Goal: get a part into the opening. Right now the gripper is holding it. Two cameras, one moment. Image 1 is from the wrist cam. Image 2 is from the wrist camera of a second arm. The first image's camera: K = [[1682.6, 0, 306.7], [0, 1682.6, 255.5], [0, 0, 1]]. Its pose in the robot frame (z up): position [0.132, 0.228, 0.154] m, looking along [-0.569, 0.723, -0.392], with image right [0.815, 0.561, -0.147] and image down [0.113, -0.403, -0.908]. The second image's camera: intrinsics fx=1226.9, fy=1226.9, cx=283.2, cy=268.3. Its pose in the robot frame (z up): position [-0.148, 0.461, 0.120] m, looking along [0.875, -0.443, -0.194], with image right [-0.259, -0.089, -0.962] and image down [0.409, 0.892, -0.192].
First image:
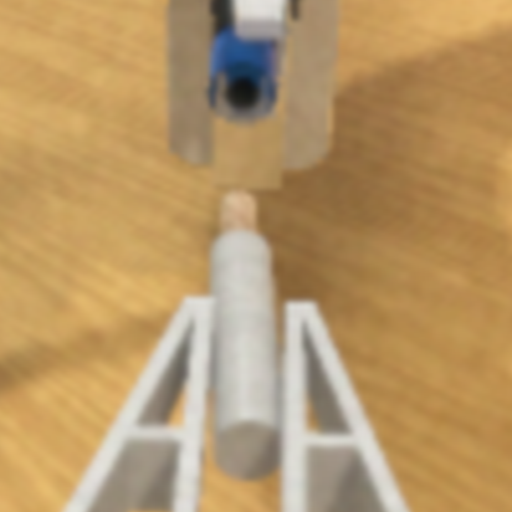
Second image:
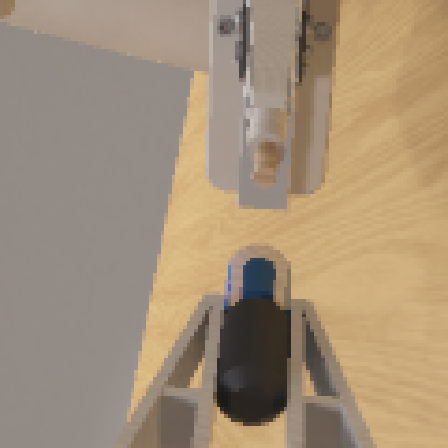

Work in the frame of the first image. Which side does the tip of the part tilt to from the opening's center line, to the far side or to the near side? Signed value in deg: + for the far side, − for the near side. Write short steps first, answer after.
If it were straight, the part would be seen about 27° from end-on
It's seen about 27° from end-on
Its rear end leans 27 - 27 = 0°
So: 0
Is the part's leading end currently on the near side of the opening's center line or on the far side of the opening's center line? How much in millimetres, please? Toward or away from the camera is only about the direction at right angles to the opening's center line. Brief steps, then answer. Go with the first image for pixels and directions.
The first image: tip at (238, 206), opening at (242, 93)
The second image: tip at (264, 177), opening at (259, 272)
Let g be the gap along the axis, d the offset away from the first image's camera, and s the offset to the right in the first image
s ≈ 0.0 mm
In the first image it looks 12.4 mm out along the axis: 0.39 g + 0.92 d = 12.4
In the second image it looks 15.4 mm out along the axis: 0.48 g - 0.88 s = 15.4
Solving: g = 32.1 mm, d = -0.1 mm
So: Near side, 0.1 mm
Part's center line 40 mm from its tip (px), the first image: (247, 408)
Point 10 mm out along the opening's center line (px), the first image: (241, 126)
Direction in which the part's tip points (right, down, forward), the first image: [-0.06, -0.48, 0.88]
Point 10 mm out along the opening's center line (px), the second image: (261, 239)
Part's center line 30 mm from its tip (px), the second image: (268, 115)
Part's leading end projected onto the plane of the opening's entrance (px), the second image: (258, 272)
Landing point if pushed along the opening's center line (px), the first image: (242, 93)
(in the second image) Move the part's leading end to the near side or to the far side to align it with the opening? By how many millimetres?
0.0 mm
